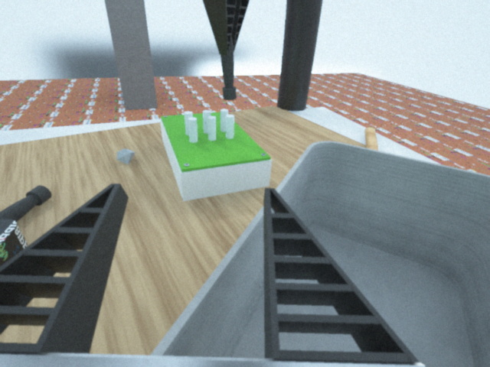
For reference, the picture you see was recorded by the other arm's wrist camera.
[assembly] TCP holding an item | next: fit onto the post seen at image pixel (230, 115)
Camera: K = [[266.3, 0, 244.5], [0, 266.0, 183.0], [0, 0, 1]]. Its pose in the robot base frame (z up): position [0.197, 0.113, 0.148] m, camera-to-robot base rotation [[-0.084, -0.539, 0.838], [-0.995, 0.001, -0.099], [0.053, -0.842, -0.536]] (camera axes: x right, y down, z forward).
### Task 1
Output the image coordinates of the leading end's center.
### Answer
(229,98)

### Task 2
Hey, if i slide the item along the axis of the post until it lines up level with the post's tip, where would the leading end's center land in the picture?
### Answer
(229,113)

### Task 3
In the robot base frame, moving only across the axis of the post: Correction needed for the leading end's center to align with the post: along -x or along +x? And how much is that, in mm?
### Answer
Hard to tell from this view: probably between 20.0 mm -x and 6.0 mm -x. A closer look or another angle would help.

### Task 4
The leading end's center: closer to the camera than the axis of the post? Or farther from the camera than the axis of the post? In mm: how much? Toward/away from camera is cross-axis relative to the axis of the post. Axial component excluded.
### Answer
Hard to tell from this view: somewhere between 2.0 mm farther and 16.0 mm farther. I'd look again from closer, or from another side.

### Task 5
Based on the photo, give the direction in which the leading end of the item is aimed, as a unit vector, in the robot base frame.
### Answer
[0.00, -0.09, -1.00]

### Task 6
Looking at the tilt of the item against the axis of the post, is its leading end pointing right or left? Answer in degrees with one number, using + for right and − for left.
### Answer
5

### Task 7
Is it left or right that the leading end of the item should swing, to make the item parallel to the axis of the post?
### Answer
Left

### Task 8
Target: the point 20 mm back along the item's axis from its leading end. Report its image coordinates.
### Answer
(228,78)

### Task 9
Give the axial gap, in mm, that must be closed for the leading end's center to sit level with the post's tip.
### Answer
15.6 mm

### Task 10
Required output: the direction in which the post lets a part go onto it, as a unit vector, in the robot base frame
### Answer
[0.00, 0.00, -1.00]

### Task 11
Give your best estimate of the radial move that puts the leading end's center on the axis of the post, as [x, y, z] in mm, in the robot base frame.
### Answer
[-9.5, -0.5, 0.0]
